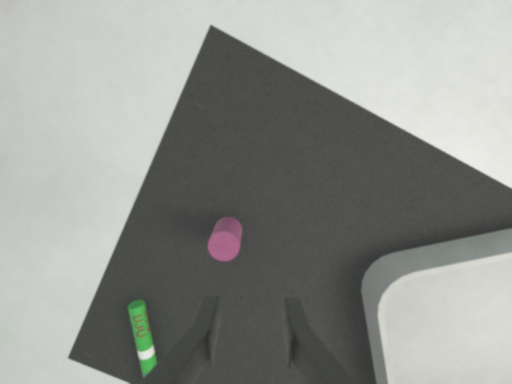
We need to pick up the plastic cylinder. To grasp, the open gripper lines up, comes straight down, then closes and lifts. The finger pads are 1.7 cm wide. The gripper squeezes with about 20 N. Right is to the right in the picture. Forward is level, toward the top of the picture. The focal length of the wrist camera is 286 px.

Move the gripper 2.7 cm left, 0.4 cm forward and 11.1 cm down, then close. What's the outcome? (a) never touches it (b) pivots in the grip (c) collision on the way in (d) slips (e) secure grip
e

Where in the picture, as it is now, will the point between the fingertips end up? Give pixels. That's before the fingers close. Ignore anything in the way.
(225, 235)

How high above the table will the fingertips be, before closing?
1.6 cm
